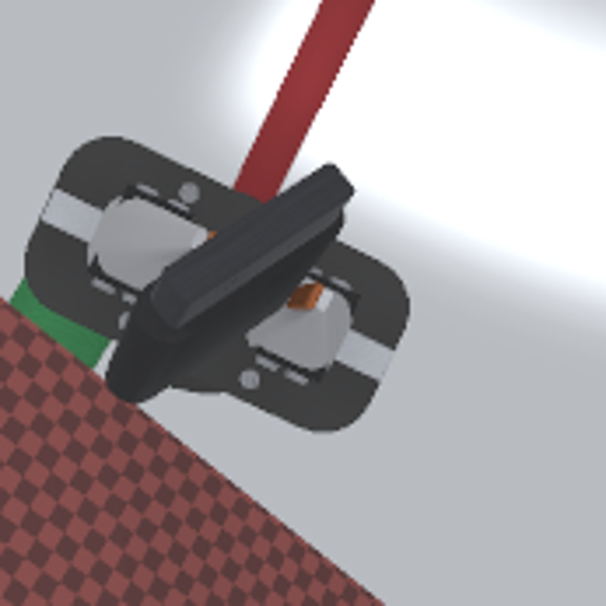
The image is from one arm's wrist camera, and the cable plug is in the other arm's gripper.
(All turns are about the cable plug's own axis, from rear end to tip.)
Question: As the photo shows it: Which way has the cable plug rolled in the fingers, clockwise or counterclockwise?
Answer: Clockwise
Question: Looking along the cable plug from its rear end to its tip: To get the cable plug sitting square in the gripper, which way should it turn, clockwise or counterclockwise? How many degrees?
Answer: Clockwise, 29 degrees
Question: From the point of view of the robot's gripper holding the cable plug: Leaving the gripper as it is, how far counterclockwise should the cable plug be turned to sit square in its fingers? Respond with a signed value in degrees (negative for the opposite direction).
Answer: -29
